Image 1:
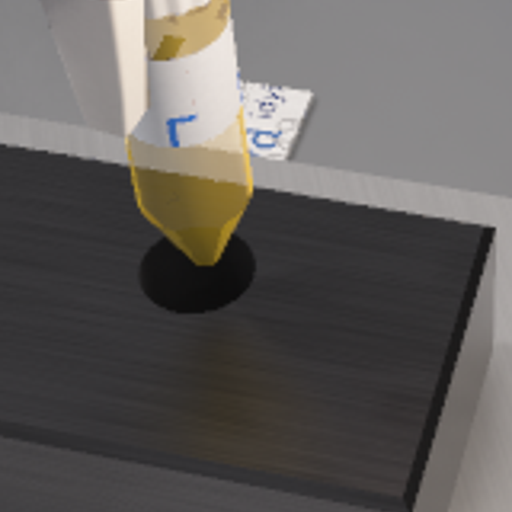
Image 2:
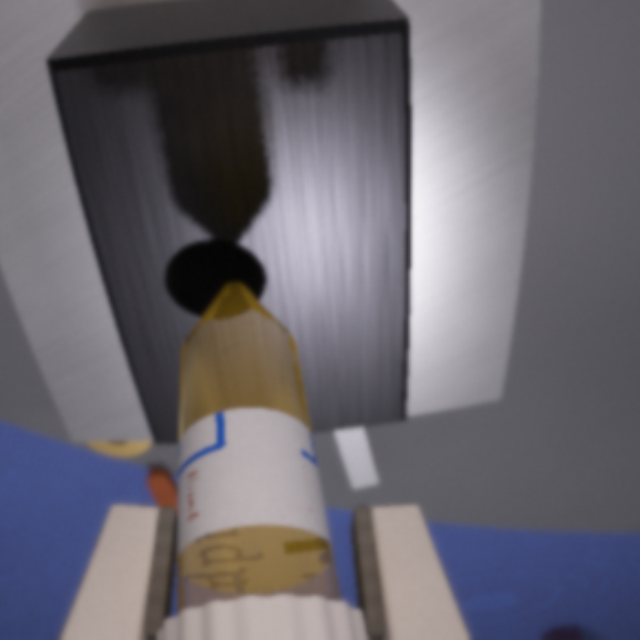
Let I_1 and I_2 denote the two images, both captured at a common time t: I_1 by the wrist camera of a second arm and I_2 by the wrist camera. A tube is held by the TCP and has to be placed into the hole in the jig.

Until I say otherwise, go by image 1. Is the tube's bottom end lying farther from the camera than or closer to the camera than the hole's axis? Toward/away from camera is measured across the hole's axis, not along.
Closer
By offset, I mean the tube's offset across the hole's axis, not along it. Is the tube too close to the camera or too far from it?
Too close
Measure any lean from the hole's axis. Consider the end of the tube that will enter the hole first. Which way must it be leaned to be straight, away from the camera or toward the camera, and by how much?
Toward the camera, 2°
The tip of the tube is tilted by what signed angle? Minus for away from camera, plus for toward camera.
-2°
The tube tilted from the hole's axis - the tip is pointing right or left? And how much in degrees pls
1° right
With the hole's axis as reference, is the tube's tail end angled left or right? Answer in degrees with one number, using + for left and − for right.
1
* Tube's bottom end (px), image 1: (205, 255)
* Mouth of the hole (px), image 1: (197, 269)
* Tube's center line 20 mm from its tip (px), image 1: (190, 161)
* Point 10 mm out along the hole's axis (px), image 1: (191, 223)
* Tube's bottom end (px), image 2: (234, 292)
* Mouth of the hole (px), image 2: (215, 281)
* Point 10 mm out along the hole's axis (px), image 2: (213, 319)
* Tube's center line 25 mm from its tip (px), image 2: (243, 412)
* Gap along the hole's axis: 8.0 mm
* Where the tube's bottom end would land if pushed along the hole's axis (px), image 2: (234, 263)
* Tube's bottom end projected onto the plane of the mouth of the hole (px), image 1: (210, 291)
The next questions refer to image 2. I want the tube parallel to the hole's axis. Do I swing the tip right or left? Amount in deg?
3° right
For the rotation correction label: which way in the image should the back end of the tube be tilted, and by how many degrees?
Left, 3°
